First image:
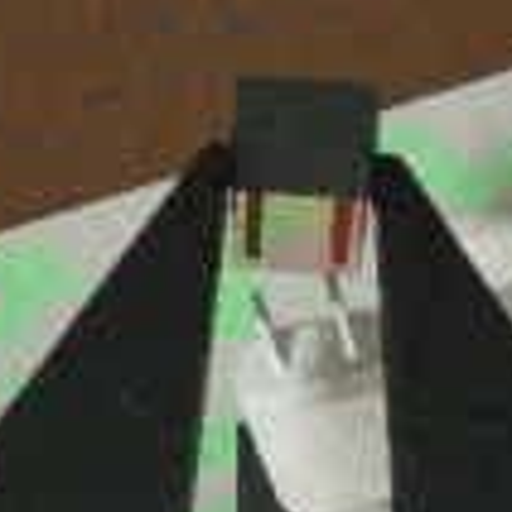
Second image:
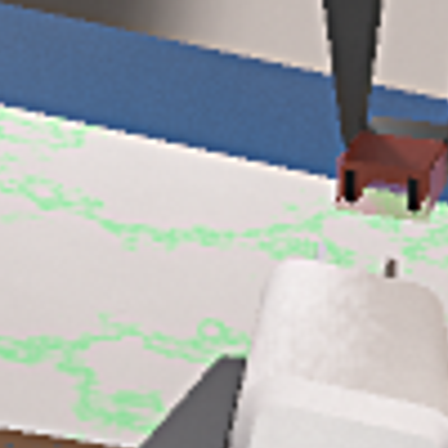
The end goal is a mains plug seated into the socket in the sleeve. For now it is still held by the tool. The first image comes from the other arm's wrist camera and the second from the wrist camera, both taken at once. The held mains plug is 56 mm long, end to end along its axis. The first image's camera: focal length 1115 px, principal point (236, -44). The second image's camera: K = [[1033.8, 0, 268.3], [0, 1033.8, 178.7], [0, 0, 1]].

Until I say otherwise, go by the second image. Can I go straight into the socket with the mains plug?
No. Tilt the mains plug's back end 14° left, pivoting on its tip. Twist it 11° counterclockwise, as seen from its back end. Shift the mains plug 0.6 mm left and 5.9 mm toward the top of the picture. Then push it straight in.
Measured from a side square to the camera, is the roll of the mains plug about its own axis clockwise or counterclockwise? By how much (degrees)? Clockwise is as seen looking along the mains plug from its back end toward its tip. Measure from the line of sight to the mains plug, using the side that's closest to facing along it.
Clockwise, 11°
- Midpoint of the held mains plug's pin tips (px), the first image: (294, 295)
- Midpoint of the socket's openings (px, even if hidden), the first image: (296, 242)
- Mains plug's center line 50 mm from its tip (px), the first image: (347, 454)
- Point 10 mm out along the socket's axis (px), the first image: (292, 283)
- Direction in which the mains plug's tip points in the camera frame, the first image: [-0.23, -0.78, -0.58]
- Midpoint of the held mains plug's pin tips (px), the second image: (353, 265)
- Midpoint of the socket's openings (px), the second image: (381, 190)
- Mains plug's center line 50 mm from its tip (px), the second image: (345, 427)
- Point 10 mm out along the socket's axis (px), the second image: (368, 210)
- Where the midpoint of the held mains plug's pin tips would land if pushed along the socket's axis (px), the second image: (382, 218)
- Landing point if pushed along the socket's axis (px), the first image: (301, 211)
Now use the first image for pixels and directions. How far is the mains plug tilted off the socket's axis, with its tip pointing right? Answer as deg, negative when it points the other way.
-14
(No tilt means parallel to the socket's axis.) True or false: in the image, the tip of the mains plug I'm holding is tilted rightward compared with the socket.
False
